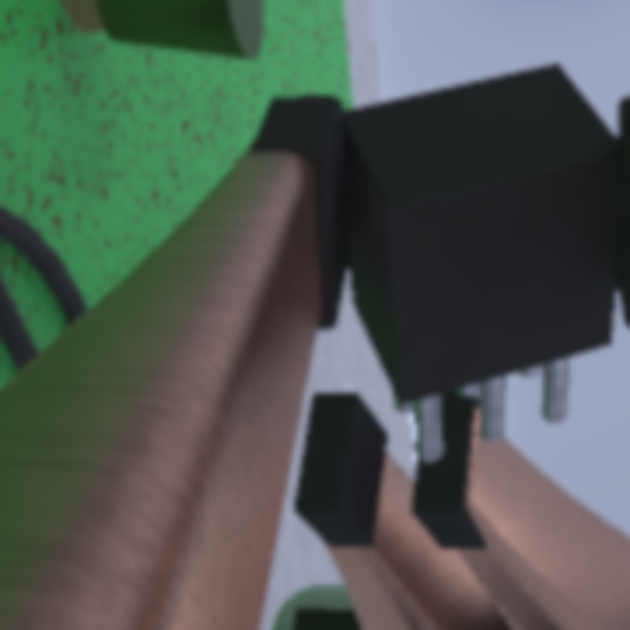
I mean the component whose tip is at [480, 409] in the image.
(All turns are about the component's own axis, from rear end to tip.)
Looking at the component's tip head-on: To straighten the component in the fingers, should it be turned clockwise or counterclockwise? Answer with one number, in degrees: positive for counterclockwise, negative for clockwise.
21
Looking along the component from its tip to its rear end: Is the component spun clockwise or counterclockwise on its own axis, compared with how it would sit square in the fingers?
clockwise
